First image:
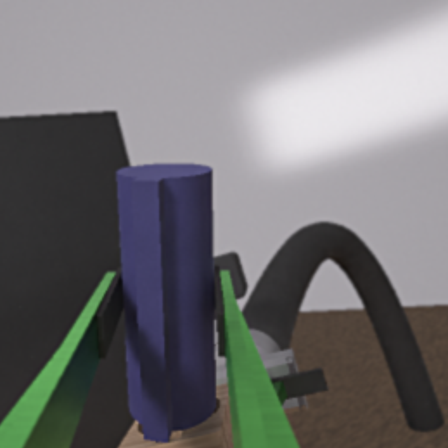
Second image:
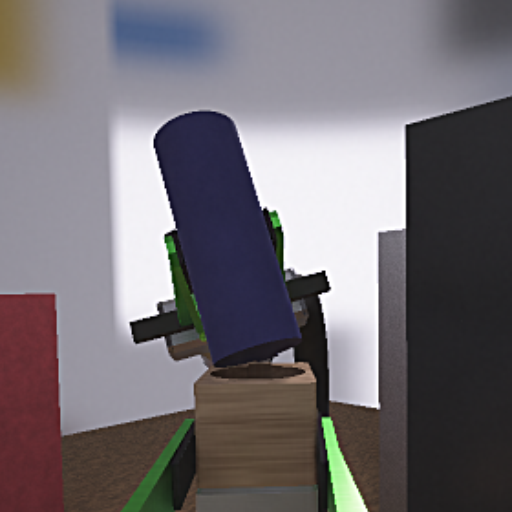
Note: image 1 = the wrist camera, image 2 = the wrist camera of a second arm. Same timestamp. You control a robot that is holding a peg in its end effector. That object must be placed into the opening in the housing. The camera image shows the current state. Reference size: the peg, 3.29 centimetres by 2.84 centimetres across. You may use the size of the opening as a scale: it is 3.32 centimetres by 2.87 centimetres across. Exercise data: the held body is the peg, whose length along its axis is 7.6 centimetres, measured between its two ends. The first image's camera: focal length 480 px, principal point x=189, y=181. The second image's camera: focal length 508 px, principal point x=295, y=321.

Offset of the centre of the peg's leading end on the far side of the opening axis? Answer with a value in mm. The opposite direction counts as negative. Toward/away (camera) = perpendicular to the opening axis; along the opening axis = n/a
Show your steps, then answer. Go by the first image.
The first image: tip at x=172, y=401, opening at x=179, y=414
The second image: tip at x=258, y=353, opening at x=258, y=372
Let g be the gap along the axis, d the offset away from the first image's camera, and s the offset to the right in the first image
s ≈ -0.9 mm
In the first image it looks 4.2 mm out along the axis: 0.95 g + 0.31 d = 4.2
In the second image it looks 5.8 mm out along the axis: 0.99 g - 0.14 d - 0.03 s = 5.8
Solving: g = 5.4 mm, d = -3.0 mm
Answer: -3.0
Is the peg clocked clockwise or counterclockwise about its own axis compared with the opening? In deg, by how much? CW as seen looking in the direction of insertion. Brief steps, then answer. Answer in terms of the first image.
Across its tip, its midline runs from x=132, y=396 to x=215, y=406
Matched to the opening, that would run from x=130, y=399 to x=215, y=403
So it's rolled about 7° clockwise
Answer: 7° clockwise
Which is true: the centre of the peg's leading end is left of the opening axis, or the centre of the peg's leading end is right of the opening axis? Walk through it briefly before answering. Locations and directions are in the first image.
Tip at x=172, y=401, opening at x=179, y=414
Gap along the axis ≈ 5.4 mm
Pushed straight in, it lands at x=177, y=418
Its miss has a component of 2.9 px left
Scale that way ≈ 3.09 px/mm
Offset = 2.9 / 3.09 = 0.9 mm
Answer: left
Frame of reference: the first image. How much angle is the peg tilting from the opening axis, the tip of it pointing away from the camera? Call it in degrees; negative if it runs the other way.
19
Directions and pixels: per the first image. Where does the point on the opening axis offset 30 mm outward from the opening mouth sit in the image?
x=156, y=324
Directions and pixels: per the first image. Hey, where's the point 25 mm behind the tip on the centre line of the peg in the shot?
x=170, y=330
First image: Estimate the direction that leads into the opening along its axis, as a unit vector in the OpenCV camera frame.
[0.26, 0.96, -0.11]
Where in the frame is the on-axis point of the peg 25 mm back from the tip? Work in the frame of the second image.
x=236, y=278
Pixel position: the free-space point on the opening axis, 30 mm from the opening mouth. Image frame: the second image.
x=256, y=272
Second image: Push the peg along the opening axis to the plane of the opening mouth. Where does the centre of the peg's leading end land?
x=258, y=370
